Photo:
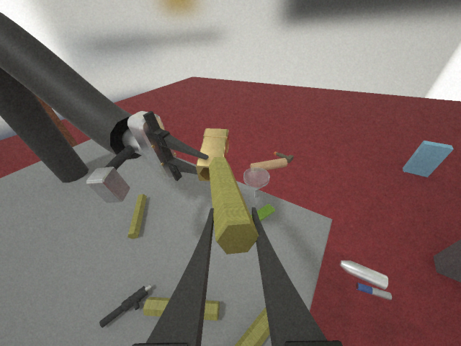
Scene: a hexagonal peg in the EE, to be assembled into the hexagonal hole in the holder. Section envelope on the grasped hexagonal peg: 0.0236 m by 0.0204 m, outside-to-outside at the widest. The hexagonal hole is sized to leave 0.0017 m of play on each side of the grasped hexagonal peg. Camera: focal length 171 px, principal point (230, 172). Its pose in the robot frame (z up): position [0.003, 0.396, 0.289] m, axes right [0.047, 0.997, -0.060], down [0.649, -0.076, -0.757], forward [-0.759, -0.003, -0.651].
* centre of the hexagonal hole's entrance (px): (210, 174)
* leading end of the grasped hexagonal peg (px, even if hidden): (219, 165)
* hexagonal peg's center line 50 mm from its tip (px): (224, 185)
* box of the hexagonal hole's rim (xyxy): [199, 167, 220, 180]
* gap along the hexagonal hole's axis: 0.0077 m
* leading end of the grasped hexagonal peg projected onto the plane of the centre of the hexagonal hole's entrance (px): (220, 160)
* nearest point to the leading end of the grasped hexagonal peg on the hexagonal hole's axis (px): (209, 178)
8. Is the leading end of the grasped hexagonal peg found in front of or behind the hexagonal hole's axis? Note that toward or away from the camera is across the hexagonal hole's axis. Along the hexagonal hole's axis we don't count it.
in front
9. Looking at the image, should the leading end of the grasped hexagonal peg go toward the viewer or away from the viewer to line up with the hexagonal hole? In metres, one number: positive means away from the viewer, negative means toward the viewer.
0.0270
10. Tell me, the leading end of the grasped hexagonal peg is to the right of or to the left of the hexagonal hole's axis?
right
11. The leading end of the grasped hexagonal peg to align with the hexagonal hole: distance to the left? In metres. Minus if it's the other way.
0.0089
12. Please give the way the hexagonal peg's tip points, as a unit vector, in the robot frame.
[-0.95, -0.12, -0.30]
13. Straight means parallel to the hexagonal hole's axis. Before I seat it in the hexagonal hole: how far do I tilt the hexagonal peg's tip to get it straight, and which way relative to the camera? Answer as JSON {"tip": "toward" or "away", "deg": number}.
{"tip": "toward", "deg": 28}
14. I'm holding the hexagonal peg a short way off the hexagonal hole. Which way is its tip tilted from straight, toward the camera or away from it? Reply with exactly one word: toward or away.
away
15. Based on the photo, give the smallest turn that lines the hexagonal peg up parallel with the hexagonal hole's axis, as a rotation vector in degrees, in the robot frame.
[1, 25, -14]
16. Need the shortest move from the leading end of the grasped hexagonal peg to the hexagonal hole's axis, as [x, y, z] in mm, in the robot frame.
[-5.0, -15.0, -23.6]
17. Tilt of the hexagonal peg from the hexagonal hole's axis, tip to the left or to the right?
left
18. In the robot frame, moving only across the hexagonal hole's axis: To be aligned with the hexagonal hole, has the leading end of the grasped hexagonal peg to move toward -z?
yes
